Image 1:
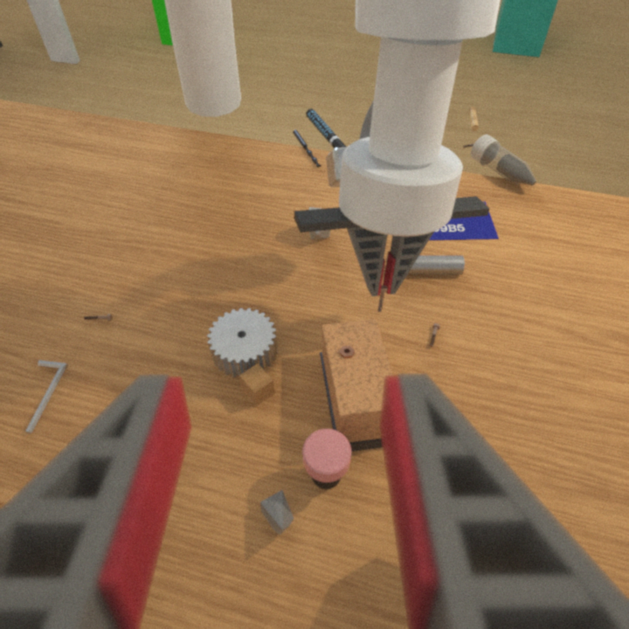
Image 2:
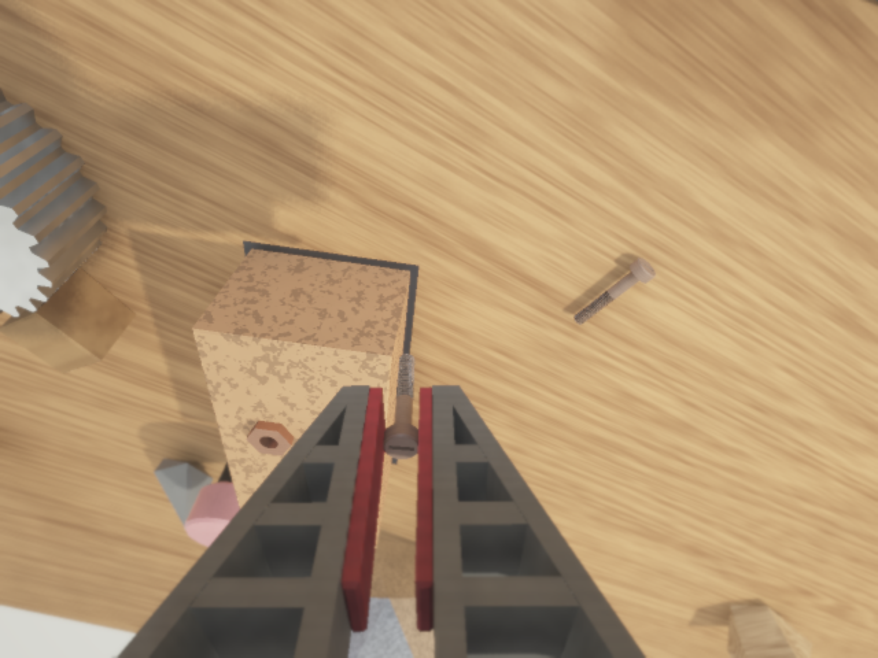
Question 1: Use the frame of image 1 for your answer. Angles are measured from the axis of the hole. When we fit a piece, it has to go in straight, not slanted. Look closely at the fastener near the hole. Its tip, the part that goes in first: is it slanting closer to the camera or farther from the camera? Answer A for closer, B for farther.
A
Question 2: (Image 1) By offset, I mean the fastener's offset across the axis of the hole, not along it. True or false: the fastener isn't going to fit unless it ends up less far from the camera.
True
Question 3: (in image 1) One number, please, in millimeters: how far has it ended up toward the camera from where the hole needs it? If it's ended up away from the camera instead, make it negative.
-39.8 mm
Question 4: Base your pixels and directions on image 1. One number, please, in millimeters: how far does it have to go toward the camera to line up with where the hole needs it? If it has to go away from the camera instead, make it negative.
+39.8 mm
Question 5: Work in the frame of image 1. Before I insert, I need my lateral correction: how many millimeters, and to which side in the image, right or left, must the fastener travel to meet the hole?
21.1 mm, left
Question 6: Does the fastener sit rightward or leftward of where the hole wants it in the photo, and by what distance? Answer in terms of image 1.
Rightward, 21.1 mm
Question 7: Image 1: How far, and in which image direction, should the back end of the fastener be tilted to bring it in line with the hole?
3° to the left
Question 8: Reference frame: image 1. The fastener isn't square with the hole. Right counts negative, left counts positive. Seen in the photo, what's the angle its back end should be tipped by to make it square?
3°
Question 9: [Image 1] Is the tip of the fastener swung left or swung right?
It's swung left.
